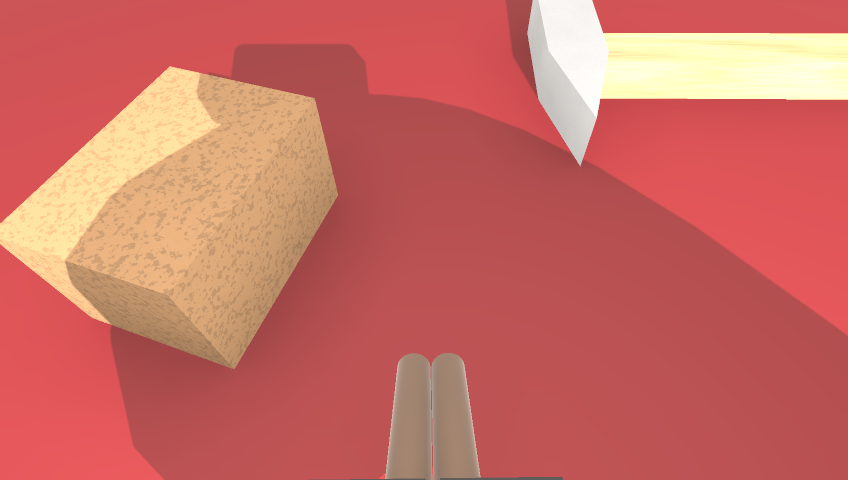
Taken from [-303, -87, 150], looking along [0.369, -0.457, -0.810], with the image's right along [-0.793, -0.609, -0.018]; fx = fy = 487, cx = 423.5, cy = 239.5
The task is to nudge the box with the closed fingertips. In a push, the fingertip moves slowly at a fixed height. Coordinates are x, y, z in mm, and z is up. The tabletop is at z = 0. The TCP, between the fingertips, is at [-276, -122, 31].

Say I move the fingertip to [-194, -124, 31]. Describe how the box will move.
It slides along with almost no turn.

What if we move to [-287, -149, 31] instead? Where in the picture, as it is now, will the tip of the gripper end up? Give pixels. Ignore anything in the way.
[525, 324]

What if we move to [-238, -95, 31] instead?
[248, 373]

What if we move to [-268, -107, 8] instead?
[377, 431]

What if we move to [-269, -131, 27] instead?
[432, 341]

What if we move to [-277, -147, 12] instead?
[484, 337]

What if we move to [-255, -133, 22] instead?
[398, 317]

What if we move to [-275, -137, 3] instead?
[457, 370]
